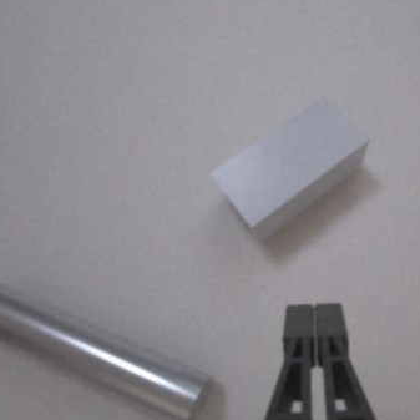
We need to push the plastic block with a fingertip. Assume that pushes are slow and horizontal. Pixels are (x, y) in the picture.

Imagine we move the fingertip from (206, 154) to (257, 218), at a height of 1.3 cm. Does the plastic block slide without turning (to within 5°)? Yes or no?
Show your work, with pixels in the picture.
In the picture, it goes mostly down.
The center of mass is at (292, 168). Projected to the push's height, it's at (293, 172).
The push's line passes left of the center of mass.
Pushing down, left of the center of mass, turns it counterclockwise.
Answer: No
